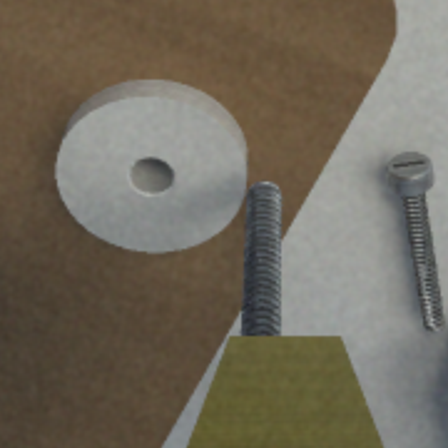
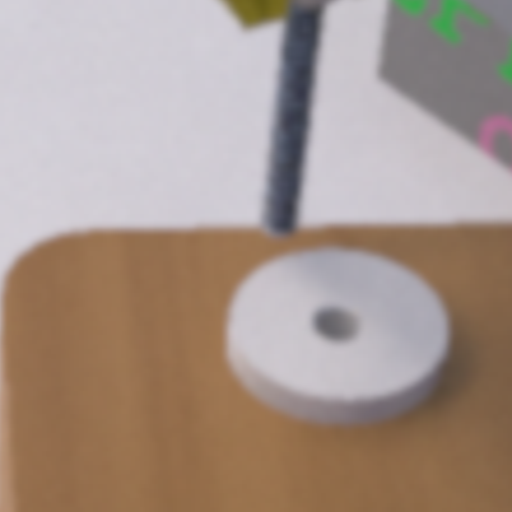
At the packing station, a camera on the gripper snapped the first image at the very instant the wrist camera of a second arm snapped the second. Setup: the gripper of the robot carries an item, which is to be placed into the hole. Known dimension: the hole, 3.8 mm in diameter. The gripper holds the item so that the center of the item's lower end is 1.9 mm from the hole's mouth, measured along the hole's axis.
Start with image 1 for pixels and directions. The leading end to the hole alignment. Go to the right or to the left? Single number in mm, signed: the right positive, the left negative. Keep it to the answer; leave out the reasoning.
-9.7
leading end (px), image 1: (264, 193)
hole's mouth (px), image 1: (151, 177)
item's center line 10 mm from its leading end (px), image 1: (262, 274)
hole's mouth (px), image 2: (338, 322)
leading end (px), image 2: (279, 225)
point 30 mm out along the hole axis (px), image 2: (381, 12)
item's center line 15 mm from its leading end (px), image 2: (296, 75)
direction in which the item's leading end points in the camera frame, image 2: [0.04, 0.66, 0.75]
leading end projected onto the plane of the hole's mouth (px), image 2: (277, 243)
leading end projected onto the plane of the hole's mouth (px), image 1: (264, 180)
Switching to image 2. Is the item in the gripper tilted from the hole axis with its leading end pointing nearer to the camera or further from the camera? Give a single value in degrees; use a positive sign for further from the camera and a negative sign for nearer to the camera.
0
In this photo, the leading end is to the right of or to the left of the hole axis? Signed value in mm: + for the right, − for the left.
-5.4
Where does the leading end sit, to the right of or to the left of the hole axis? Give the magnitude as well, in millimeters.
5.4 mm left
